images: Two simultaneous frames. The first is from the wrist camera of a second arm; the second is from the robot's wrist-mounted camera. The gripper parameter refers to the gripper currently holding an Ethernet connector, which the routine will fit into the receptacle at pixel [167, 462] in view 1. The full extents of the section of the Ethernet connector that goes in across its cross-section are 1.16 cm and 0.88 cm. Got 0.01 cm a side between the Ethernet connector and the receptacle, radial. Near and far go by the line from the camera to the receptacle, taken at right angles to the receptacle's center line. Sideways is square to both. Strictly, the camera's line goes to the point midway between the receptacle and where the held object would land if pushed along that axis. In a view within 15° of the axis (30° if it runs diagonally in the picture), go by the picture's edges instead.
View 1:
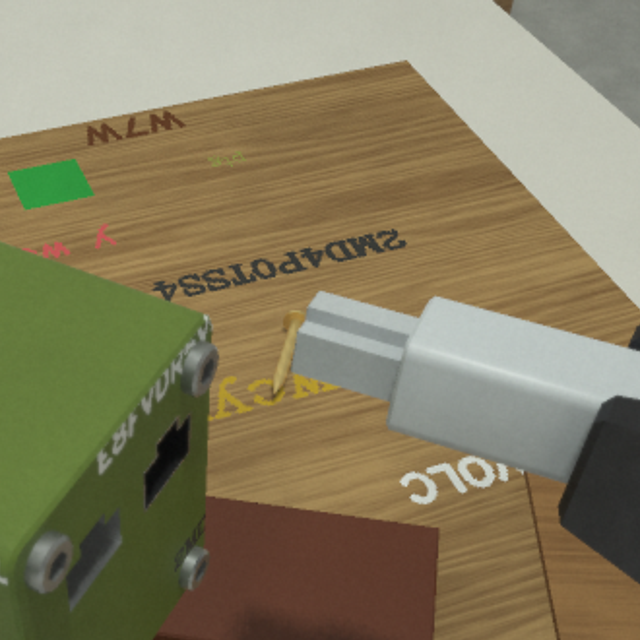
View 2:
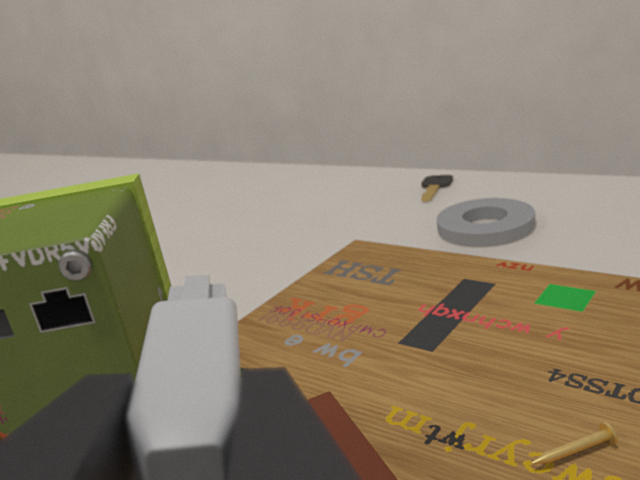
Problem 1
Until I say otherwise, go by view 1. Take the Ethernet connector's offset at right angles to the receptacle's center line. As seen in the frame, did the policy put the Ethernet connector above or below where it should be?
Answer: Above

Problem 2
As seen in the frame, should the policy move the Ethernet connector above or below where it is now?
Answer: Below

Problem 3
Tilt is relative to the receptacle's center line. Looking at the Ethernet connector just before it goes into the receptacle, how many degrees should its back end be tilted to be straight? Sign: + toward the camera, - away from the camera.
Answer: +3°

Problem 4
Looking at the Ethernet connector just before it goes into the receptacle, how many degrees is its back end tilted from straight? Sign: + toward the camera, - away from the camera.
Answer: -3°

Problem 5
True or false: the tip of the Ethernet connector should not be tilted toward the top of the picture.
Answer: False

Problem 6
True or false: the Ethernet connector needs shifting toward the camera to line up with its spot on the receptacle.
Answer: True

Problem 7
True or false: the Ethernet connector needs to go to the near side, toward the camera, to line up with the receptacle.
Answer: True
